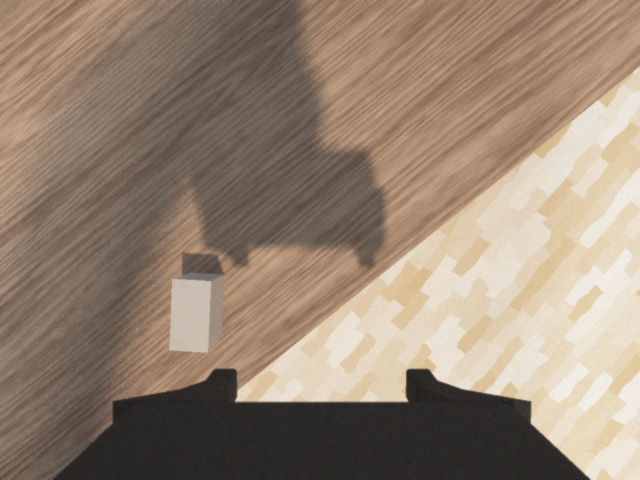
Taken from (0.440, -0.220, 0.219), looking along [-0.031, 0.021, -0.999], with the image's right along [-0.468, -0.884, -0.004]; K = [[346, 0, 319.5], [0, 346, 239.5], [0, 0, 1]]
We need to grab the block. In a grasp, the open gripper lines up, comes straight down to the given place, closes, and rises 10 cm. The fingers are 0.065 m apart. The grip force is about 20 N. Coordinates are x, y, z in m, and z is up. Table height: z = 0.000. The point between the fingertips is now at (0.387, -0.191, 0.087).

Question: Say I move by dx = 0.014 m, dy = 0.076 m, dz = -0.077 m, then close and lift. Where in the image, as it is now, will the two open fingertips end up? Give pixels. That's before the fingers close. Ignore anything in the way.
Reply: (147, 363) and (253, 363)

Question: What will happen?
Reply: The fingers miss it, and close on air.
